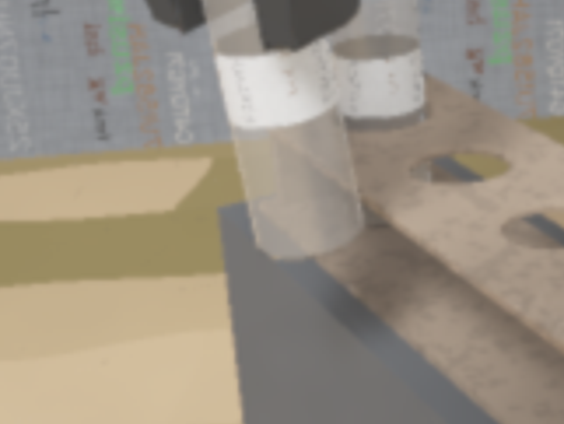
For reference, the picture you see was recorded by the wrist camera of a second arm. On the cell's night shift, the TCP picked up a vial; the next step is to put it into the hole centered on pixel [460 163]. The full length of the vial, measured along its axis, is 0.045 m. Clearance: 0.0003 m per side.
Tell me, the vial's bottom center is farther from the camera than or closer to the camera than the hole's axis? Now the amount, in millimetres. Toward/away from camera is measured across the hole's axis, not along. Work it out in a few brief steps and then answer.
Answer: Bottom at [311, 237], hole at [460, 163]
Gap along the axis ≈ 0.9 mm
Pushed straight in, it lands at [312, 243]
Its miss has a component of 67.1 px closer to the camera
Scale that way ≈ 2.3 px/mm
Offset = 67.1 / 2.3 = 29.2 mm
So: Closer, 29.2 mm

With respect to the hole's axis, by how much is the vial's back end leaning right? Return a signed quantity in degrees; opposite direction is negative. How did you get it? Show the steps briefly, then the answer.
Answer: Bottom at [311, 237]
20 mm back along its center line: [286, 119]
If it were straight, that would be at [299, 116]
The difference has a component of 12.9 px left
At about 6.59 px/mm, that's 12.9 / 6.59 = 2.0 mm
Its back end leans asin(2.0 / 20) = 6° that way, so its bottom points right
So: -6

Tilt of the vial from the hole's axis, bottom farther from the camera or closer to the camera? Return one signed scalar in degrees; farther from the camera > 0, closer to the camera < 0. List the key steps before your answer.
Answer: If it were straight, the vial would be seen about 67° from end-on
It's seen about 65° from end-on
Its back end leans 67 - 65 = 2° closer to the camera, so its bottom points farther from the camera
So: 2

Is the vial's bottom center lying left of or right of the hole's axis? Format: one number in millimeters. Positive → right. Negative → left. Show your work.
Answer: Bottom at [311, 237], hole at [460, 163]
Gap along the axis ≈ 0.9 mm
Pushed straight in, it lands at [312, 243]
Its miss has a component of 153.9 px left
Scale that way ≈ 6.09 px/mm
Offset = 153.9 / 6.09 = 25.3 mm
So: -25.3
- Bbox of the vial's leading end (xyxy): [263, 215, 359, 260]
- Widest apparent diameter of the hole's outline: 100 px
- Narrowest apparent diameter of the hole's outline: 36 px
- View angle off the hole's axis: 69°
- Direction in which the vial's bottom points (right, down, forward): [0.18, 0.93, 0.31]
